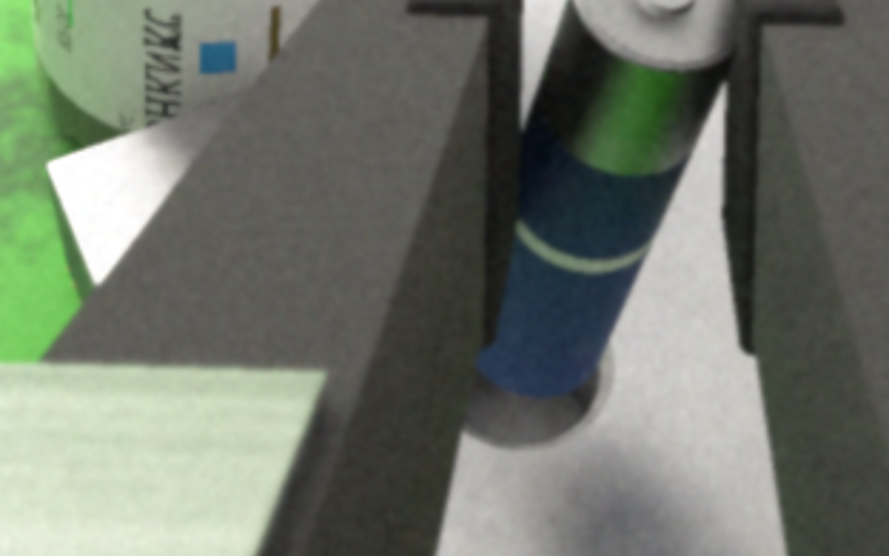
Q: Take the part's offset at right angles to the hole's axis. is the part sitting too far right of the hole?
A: yes

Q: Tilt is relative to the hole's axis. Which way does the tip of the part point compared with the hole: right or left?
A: Left

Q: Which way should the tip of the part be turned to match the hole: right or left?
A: Right

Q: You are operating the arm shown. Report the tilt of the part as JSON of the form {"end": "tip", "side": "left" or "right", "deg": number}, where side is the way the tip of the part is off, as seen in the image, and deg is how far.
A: {"end": "tip", "side": "left", "deg": 10}

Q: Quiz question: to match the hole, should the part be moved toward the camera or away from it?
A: Away from it

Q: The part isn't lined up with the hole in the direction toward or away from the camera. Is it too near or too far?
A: Too near
